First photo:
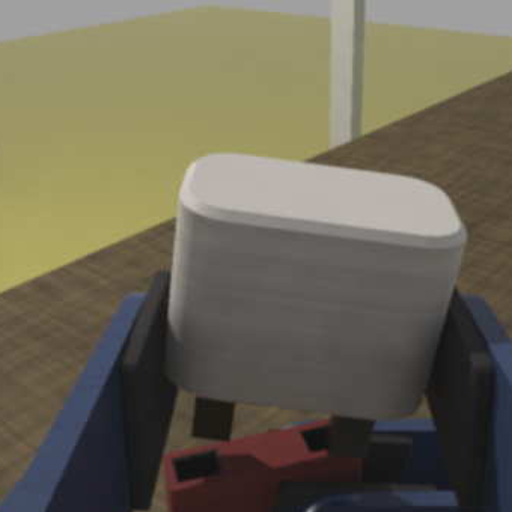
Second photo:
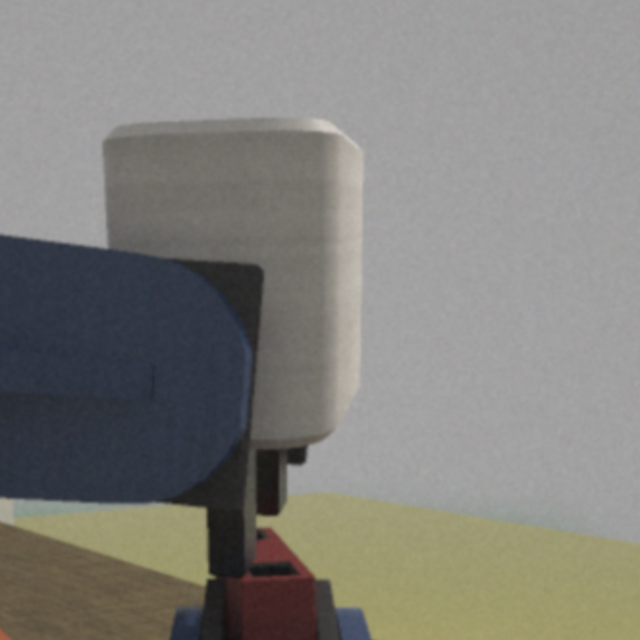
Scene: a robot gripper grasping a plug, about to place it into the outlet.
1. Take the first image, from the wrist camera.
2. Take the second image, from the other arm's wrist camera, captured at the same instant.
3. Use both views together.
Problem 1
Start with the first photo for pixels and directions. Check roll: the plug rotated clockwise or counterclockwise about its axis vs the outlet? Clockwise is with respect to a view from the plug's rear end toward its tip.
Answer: Clockwise

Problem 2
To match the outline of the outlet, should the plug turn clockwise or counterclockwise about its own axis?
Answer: Counterclockwise
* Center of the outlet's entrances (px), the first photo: (263, 451)
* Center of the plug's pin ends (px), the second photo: (252, 536)
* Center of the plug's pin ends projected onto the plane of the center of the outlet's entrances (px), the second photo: (252, 554)
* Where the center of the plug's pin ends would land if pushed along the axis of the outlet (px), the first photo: (278, 451)
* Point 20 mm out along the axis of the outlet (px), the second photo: (253, 384)
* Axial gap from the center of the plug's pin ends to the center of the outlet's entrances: 2 mm

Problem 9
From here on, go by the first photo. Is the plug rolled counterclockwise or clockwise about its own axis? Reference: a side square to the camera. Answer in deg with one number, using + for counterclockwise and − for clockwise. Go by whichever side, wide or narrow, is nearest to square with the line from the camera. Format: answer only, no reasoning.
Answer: 6
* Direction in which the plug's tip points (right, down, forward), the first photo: [-0.13, 0.90, 0.41]
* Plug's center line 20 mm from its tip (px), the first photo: (296, 340)
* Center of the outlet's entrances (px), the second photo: (257, 550)
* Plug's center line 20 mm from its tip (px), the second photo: (249, 368)
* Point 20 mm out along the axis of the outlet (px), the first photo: (262, 352)
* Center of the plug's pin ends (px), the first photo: (278, 442)

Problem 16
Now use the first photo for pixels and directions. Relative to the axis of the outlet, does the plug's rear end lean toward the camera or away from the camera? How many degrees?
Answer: 2° away

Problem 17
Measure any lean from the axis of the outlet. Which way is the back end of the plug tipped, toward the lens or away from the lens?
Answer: Away from the lens
